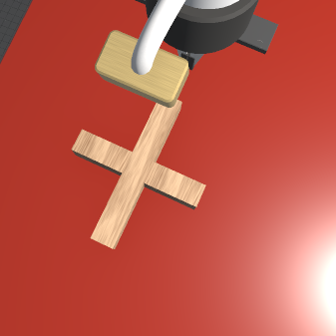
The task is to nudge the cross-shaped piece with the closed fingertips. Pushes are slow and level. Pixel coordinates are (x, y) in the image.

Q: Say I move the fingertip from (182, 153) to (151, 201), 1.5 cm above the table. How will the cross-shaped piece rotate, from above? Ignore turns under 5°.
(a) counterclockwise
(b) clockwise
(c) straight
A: b
